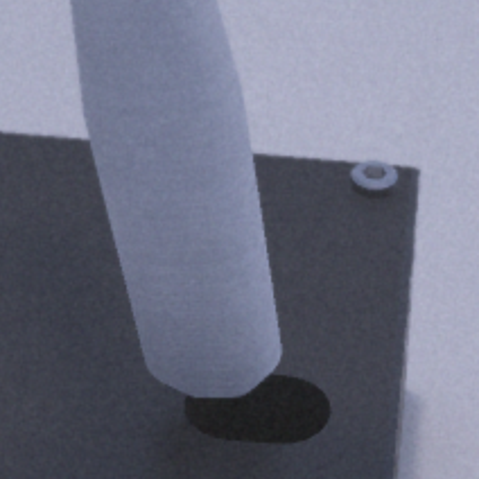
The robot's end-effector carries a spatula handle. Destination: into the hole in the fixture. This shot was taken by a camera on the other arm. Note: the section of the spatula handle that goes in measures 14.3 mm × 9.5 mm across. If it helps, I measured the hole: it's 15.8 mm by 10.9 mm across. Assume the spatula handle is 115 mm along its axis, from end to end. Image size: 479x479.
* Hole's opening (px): [257, 407]
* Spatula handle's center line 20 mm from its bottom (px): [191, 242]
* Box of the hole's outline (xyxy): [184, 371, 330, 443]
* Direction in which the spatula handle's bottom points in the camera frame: [0.01, 0.53, 0.85]
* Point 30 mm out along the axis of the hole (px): [253, 171]
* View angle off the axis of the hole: 48°
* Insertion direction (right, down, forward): [-0.07, 0.65, 0.76]
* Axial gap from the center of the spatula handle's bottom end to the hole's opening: 3 mm
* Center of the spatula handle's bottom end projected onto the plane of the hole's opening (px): [219, 399]
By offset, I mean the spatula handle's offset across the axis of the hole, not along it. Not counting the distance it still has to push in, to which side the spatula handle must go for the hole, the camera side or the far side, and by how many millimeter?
To the camera side, 1 mm.
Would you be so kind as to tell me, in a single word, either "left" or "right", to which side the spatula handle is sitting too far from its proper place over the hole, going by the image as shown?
left
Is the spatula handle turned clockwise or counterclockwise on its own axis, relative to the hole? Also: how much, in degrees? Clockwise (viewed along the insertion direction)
3° counterclockwise
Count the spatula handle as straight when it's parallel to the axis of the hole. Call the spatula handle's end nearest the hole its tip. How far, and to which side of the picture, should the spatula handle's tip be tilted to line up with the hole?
6° to the left
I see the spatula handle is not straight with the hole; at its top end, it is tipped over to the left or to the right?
It is tipped to the left.
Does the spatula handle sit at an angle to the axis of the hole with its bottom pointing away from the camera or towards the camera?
Away
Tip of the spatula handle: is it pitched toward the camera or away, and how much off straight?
Away, 8°
